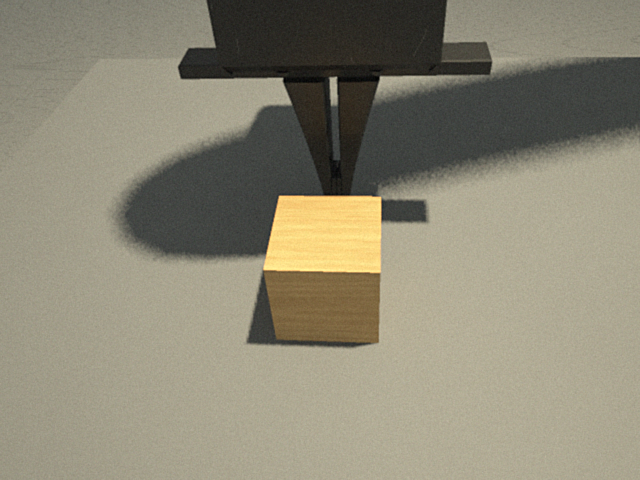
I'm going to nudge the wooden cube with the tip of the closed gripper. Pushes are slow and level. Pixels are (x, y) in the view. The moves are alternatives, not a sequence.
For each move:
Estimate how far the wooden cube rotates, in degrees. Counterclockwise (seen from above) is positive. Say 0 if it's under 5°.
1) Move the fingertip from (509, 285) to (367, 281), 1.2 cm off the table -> 0
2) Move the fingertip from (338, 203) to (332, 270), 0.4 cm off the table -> 0
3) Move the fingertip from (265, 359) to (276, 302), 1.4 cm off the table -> -19
